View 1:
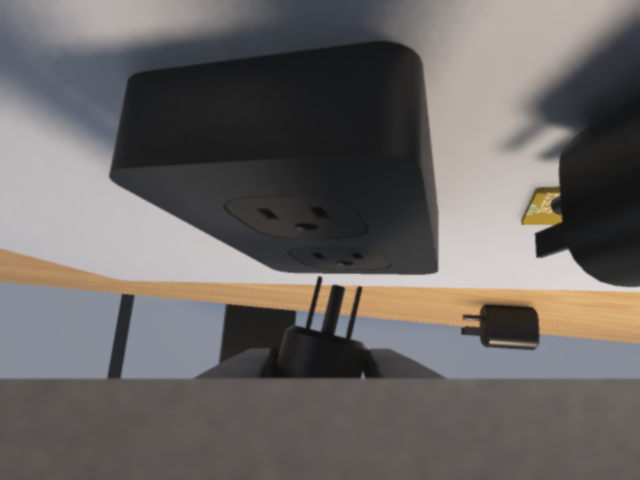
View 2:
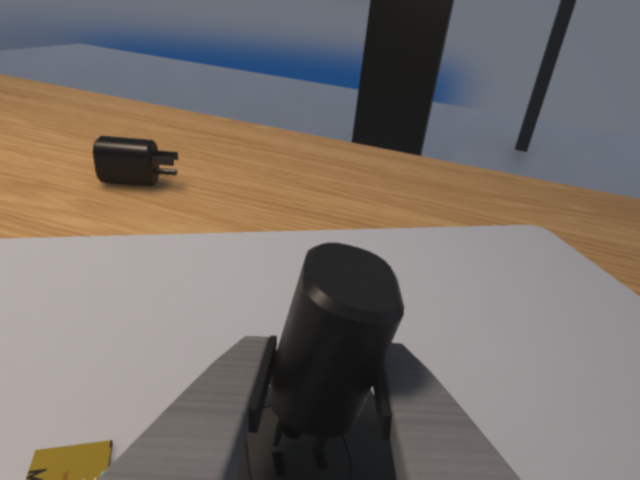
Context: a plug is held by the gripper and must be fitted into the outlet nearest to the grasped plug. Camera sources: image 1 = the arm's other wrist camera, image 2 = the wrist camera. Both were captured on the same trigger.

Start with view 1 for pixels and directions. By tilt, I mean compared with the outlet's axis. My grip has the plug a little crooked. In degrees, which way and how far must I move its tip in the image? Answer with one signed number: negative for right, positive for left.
10.2°
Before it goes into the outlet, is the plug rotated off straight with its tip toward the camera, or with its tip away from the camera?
It's rotated with its tip toward the camera.
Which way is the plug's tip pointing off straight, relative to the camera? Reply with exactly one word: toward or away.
toward
